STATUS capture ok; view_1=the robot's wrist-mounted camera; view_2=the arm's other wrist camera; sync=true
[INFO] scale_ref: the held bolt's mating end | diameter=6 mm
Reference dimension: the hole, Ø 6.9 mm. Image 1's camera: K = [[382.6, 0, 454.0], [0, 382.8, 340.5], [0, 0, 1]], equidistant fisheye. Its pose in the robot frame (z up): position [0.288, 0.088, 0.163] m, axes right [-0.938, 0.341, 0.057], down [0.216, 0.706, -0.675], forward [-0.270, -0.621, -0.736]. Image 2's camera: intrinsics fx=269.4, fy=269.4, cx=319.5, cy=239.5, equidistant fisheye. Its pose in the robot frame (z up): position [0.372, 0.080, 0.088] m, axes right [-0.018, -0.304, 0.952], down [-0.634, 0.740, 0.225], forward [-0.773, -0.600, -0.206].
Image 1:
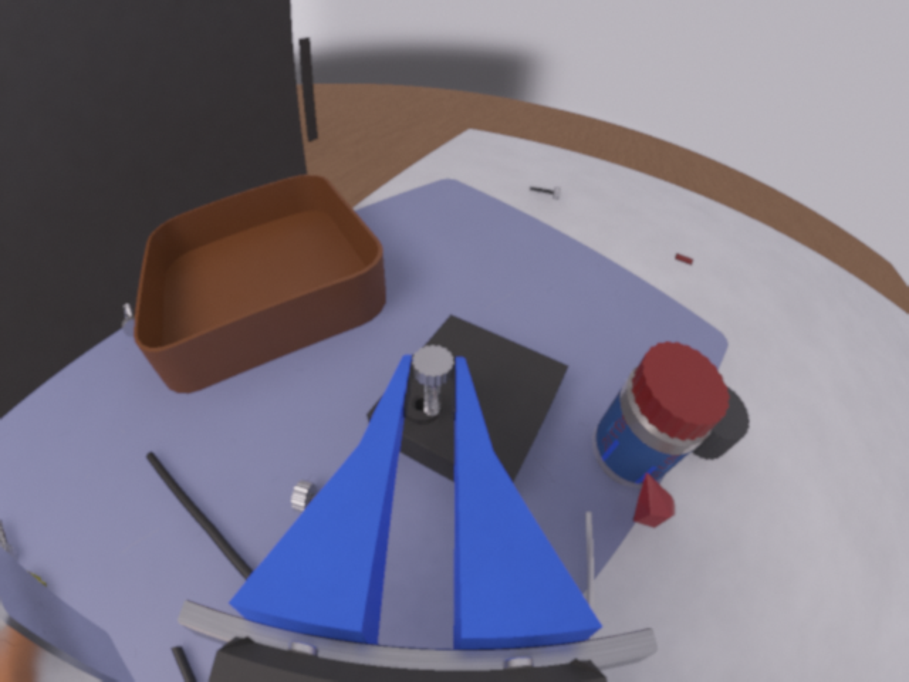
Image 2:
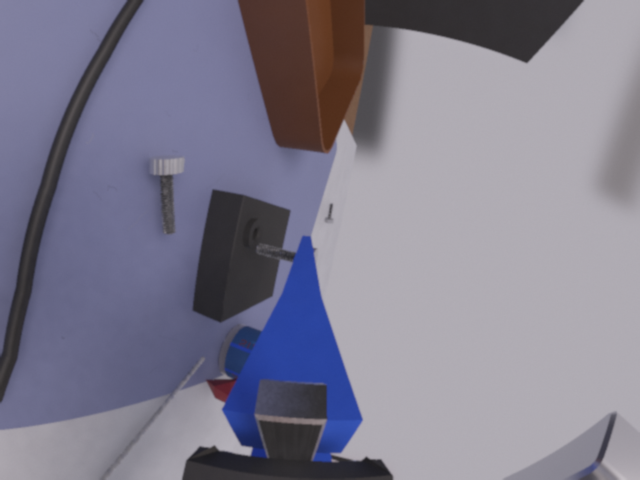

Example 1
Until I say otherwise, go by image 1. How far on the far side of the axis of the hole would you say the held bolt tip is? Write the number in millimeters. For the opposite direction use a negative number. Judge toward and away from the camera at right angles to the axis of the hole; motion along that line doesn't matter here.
-6.3
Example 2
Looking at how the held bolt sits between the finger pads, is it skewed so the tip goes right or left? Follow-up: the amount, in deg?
0 degrees
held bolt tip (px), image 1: (432, 409)
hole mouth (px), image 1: (421, 403)
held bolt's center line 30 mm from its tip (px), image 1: (433, 362)
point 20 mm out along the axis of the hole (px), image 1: (421, 375)
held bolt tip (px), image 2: (258, 248)
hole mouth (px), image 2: (256, 234)
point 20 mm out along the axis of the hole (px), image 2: (289, 242)
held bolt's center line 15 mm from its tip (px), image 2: (284, 255)
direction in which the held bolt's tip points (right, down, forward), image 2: [-0.96, -0.21, 0.18]
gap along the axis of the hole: 4.5 mm
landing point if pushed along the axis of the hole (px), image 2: (251, 246)
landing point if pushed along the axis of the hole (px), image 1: (431, 415)
